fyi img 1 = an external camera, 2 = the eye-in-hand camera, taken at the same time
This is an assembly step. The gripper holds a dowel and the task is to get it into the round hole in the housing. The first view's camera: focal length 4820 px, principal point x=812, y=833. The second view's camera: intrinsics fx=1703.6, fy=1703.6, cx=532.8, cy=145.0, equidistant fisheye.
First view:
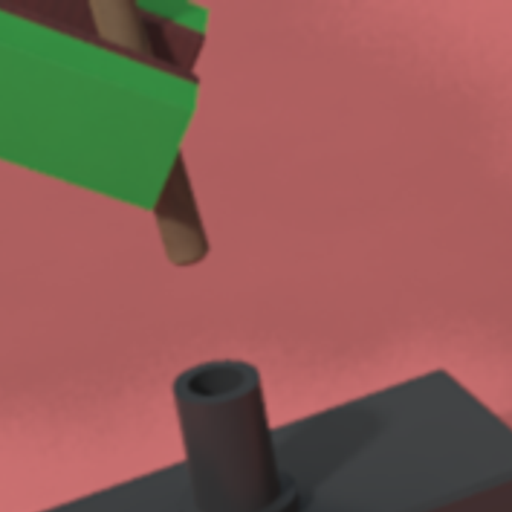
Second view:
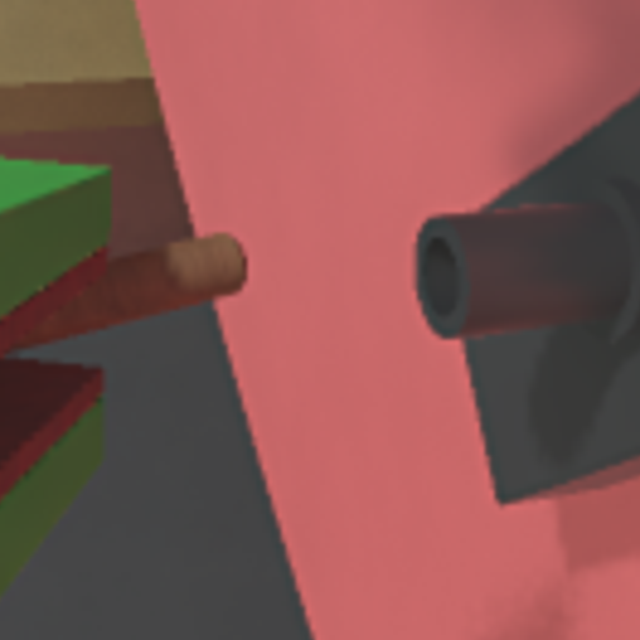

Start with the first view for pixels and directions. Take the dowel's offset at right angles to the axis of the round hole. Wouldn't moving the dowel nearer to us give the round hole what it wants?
No
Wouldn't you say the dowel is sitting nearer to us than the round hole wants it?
Yes
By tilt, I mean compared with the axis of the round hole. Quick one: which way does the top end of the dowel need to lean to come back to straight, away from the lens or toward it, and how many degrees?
Toward the lens, 8.0°
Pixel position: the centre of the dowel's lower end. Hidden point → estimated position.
x=190, y=260
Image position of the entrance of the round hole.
x=215, y=381
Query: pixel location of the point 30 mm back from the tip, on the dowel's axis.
x=121, y=30
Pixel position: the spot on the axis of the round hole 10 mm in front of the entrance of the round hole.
x=202, y=311
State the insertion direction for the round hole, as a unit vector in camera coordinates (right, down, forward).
[0.10, 0.82, 0.57]
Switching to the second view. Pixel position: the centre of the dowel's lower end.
x=238, y=260
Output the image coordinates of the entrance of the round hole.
x=440, y=277
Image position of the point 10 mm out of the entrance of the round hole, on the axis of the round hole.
x=336, y=288
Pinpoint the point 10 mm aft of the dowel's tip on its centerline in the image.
x=129, y=288
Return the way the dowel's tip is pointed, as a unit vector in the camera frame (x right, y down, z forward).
[0.80, -0.19, 0.56]
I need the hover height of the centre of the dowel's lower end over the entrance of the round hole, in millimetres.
19 mm
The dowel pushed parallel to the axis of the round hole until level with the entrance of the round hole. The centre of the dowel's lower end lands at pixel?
x=439, y=242
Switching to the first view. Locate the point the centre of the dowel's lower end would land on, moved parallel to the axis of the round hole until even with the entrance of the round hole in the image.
x=216, y=393
